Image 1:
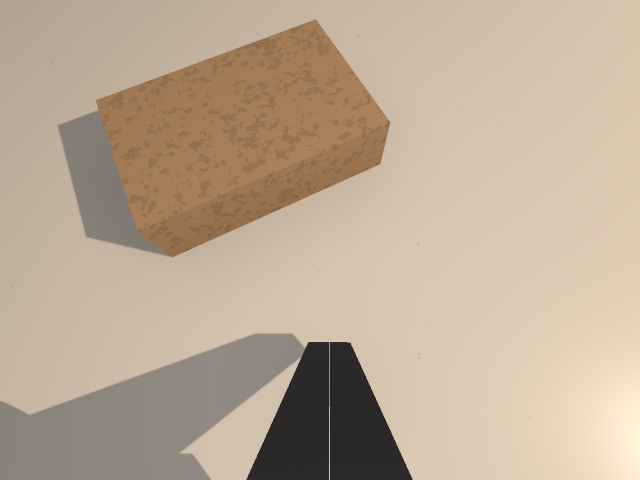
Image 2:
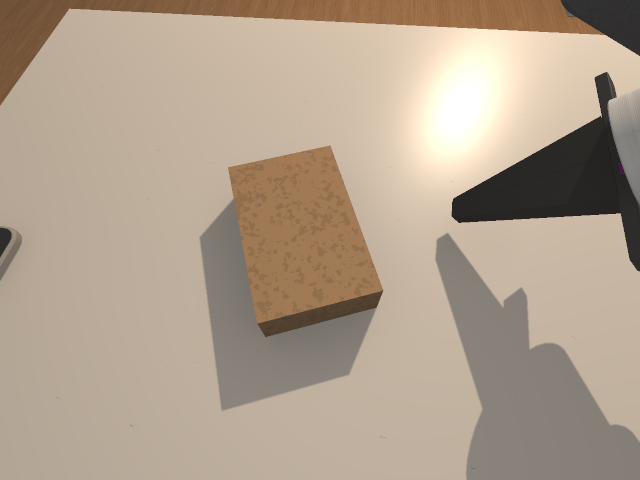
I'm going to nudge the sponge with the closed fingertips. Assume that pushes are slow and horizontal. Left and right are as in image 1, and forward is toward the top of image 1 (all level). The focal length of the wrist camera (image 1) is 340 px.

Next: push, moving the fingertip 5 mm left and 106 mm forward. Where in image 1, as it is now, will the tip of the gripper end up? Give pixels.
(315, 111)

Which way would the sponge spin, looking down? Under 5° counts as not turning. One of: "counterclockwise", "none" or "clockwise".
counterclockwise
